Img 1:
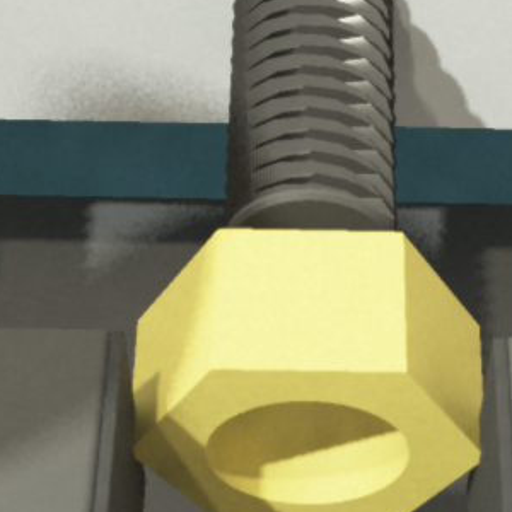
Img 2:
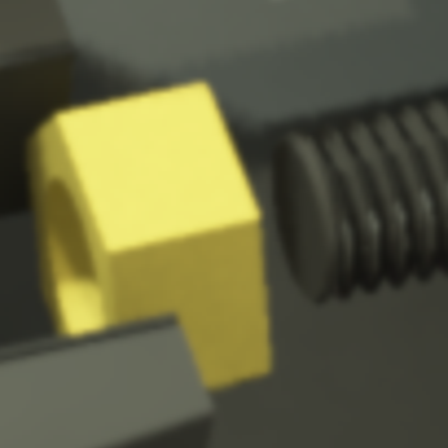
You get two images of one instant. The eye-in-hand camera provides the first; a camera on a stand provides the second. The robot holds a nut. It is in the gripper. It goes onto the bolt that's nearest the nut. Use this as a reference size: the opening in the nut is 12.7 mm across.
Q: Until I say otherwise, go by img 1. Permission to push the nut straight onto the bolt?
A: Yes. It's lined up and straight, so guide it straight on.
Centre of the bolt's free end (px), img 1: [310, 251]
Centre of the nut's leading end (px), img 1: [309, 319]
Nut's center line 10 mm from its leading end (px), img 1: [307, 452]
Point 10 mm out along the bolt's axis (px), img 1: [308, 377]
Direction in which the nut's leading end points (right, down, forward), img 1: [0.00, -0.86, 0.51]
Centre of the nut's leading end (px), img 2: [219, 238]
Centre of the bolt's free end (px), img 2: [298, 220]
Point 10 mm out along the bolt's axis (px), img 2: [156, 252]
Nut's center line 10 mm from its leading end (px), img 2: [77, 270]
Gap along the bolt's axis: 6 mm
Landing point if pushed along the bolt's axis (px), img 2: [298, 221]
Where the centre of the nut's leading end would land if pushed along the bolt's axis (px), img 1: [310, 252]
